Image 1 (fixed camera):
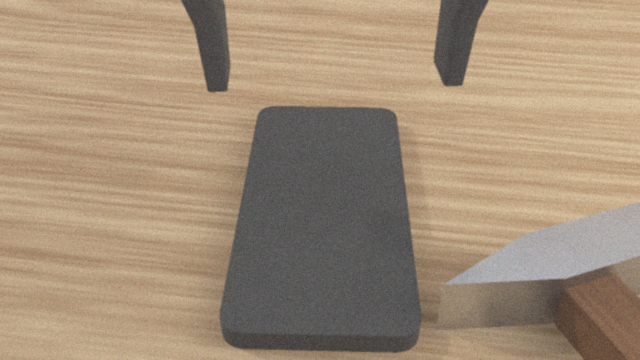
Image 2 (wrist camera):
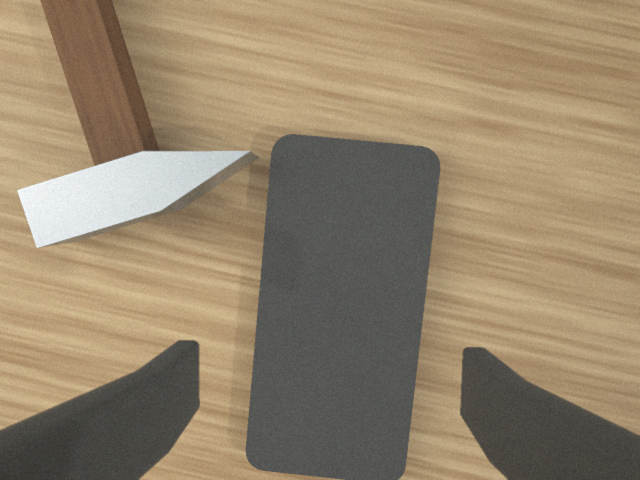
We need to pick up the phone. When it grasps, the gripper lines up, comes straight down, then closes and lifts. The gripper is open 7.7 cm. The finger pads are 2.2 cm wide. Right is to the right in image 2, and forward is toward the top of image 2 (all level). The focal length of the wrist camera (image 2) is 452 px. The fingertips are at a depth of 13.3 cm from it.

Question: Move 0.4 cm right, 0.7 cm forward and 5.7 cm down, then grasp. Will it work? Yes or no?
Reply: Yes

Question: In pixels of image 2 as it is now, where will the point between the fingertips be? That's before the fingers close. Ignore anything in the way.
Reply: [339, 311]

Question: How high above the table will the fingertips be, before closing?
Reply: 0.4 cm
